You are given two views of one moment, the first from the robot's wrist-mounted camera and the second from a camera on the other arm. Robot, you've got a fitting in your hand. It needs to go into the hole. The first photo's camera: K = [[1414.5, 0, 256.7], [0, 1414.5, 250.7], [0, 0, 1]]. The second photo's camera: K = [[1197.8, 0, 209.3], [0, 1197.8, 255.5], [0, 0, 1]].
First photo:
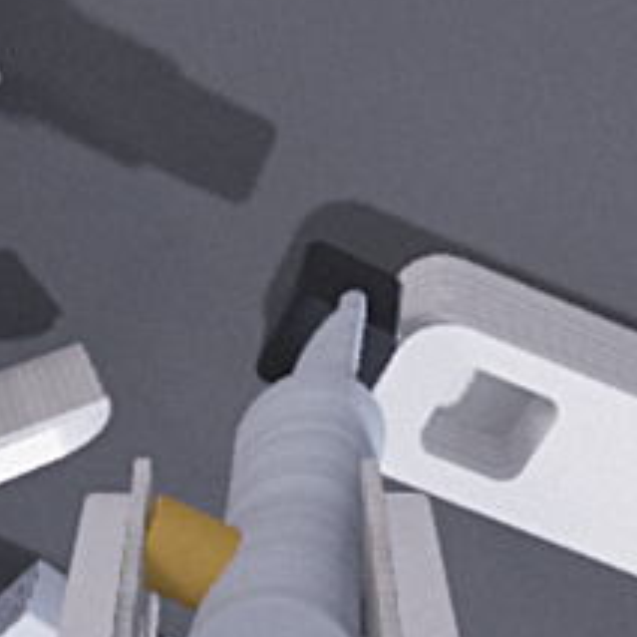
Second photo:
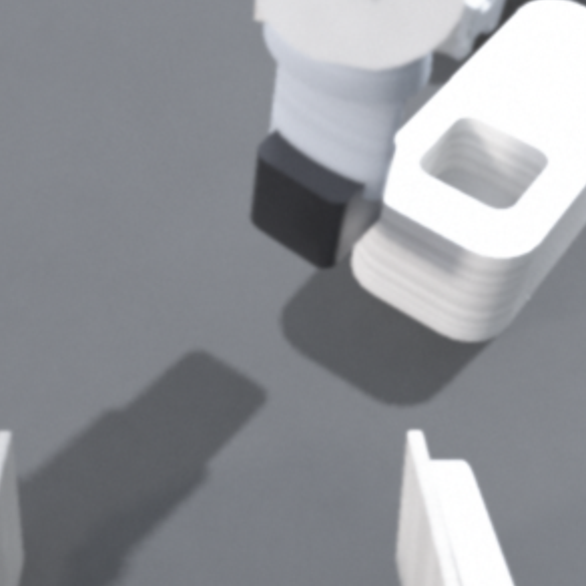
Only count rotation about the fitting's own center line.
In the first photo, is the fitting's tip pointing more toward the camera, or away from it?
Away

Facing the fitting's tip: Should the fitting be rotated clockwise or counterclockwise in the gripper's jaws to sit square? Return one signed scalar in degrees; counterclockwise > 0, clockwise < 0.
-25

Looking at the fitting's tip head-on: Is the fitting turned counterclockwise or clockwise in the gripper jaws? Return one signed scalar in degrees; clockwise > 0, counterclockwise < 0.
-25

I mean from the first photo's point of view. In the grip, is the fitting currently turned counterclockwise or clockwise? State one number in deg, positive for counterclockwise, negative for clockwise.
-25

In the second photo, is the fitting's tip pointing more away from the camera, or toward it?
Away

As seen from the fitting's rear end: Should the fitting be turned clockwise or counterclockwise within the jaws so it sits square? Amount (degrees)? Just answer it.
25 degrees counterclockwise
